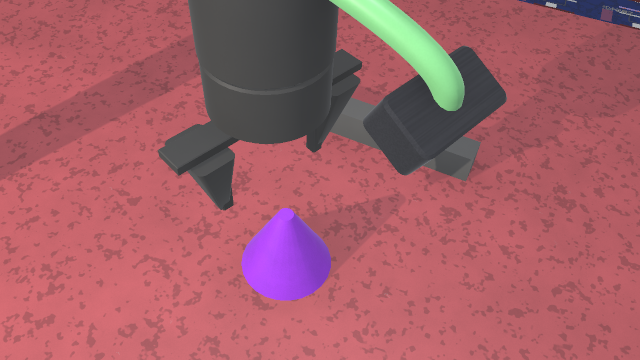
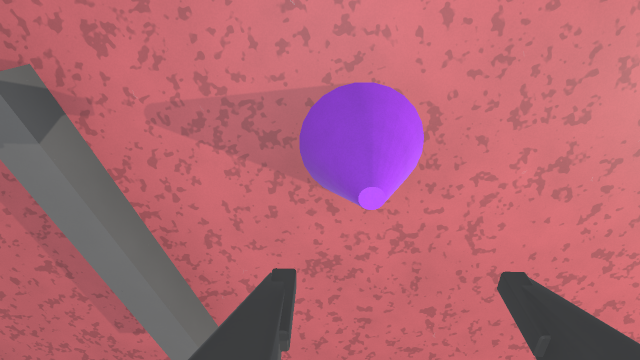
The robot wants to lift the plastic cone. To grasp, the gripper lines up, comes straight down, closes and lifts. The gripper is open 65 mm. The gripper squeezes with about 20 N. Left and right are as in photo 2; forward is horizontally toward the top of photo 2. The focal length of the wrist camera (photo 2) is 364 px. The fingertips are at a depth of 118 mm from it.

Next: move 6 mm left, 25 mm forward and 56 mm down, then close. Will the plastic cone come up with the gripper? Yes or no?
No

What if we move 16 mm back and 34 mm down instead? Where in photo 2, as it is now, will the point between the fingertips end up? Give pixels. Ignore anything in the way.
[380, 251]

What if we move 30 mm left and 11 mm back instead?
[304, 302]

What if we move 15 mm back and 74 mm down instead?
[370, 200]

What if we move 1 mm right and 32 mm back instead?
[391, 344]

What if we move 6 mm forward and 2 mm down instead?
[397, 259]

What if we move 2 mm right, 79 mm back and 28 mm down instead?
[375, 359]

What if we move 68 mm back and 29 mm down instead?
[373, 342]
